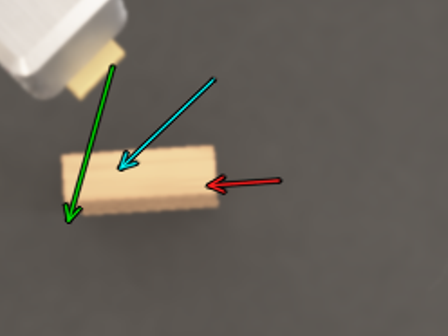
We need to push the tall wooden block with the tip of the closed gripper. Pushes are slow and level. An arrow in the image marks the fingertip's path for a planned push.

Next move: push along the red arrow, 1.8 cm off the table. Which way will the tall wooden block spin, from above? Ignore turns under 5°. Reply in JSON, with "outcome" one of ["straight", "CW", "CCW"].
{"outcome": "straight"}

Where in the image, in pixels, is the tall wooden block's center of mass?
(144, 182)

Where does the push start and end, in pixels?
From (279, 180) to (209, 185)
